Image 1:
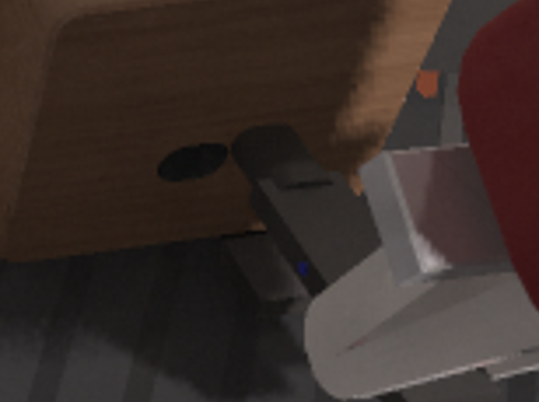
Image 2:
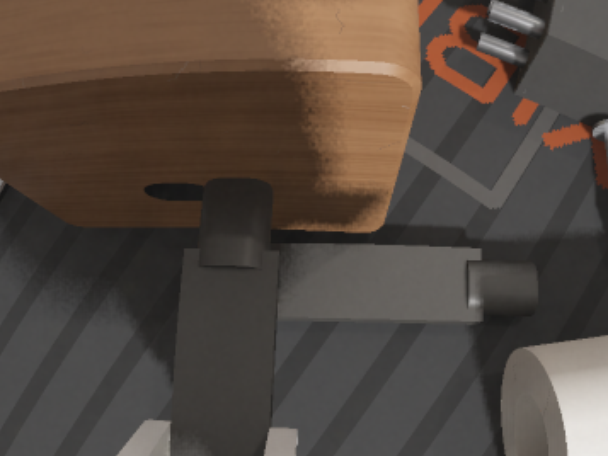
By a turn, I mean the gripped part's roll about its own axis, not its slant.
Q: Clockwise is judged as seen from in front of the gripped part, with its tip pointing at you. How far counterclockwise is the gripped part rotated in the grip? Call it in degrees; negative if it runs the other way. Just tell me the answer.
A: 0.0

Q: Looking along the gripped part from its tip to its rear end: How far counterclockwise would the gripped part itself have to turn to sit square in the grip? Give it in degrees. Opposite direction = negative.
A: 0.0

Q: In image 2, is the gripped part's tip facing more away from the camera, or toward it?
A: Away
